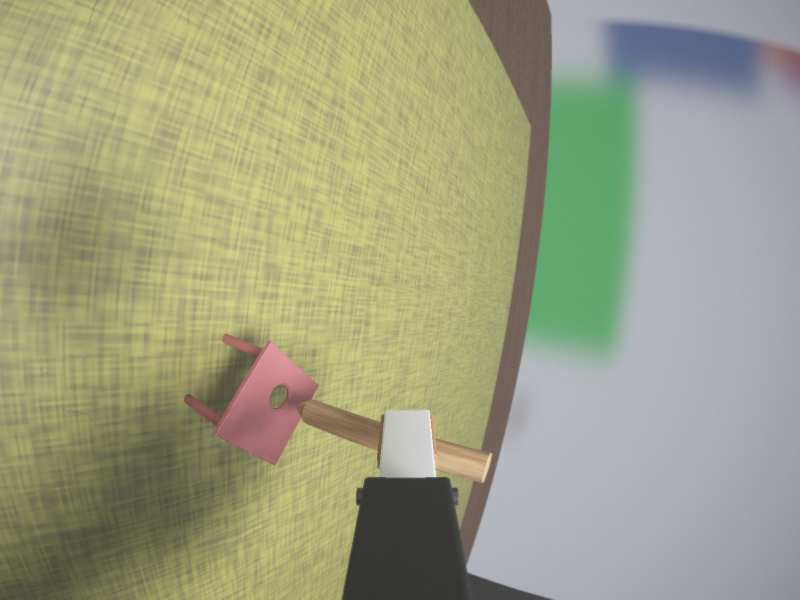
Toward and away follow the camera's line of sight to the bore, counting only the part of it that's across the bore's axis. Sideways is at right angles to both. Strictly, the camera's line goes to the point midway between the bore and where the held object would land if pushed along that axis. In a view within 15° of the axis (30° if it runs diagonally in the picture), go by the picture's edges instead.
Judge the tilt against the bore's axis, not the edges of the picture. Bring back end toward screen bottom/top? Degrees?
Toward screen bottom, 3°
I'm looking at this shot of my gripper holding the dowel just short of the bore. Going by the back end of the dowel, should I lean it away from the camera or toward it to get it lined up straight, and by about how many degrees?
Toward the camera, 4°
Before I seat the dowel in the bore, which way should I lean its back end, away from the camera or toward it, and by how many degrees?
Toward the camera, by 4 degrees.
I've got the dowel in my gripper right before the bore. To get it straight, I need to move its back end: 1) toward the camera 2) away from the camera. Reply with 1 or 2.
1
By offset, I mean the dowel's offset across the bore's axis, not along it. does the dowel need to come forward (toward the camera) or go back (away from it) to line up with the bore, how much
forward, 2.7 mm
